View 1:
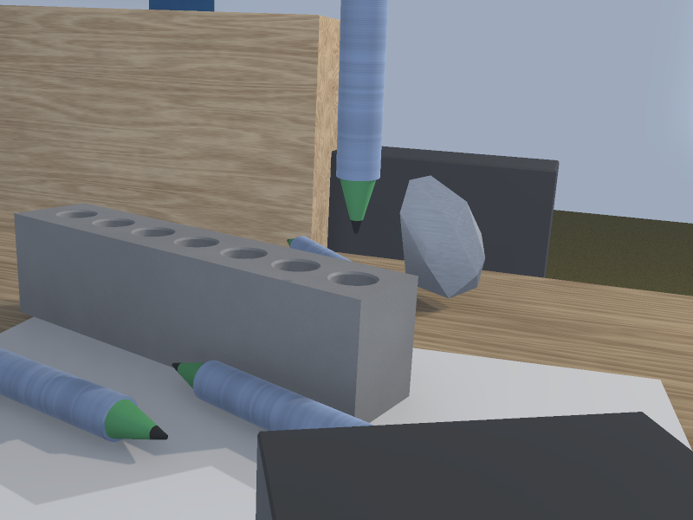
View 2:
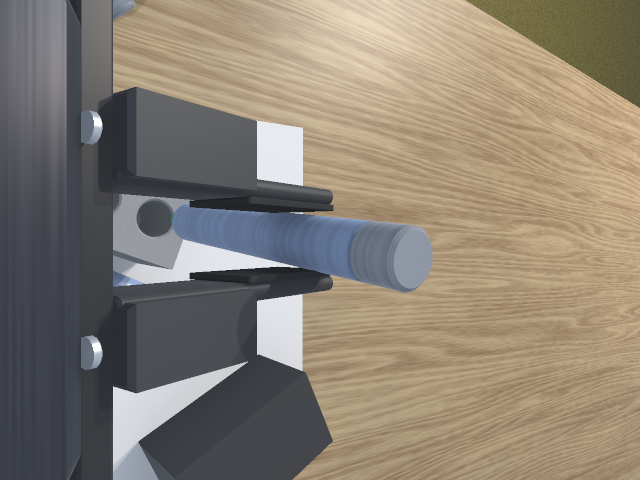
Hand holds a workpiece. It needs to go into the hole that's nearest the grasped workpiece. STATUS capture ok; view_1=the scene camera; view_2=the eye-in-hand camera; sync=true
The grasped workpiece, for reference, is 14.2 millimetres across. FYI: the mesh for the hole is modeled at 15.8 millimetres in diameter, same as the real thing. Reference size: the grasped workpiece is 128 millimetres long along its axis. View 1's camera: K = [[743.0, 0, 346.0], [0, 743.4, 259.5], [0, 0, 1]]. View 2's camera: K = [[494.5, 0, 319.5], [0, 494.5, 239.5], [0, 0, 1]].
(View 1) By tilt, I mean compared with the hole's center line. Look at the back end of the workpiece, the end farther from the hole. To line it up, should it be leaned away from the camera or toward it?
Away

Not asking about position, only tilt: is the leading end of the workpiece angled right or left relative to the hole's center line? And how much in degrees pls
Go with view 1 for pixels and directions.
right, 1°

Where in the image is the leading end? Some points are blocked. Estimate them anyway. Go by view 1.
(356,233)

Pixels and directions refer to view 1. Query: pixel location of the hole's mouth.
(353,278)

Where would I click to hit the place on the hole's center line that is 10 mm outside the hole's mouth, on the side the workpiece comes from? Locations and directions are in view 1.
(354,249)

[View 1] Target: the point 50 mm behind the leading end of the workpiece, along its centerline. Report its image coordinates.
(361,77)

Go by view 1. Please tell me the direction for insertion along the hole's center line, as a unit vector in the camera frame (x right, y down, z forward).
[-0.05, 0.97, 0.25]

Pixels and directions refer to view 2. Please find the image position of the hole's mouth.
(155,218)

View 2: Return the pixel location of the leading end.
(170,218)

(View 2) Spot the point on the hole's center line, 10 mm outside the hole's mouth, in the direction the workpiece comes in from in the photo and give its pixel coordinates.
(164,218)

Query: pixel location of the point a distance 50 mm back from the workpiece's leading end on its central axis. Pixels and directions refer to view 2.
(230,228)

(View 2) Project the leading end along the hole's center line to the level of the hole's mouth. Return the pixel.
(155,218)

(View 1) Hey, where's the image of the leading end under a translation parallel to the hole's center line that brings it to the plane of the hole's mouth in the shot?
(353,278)
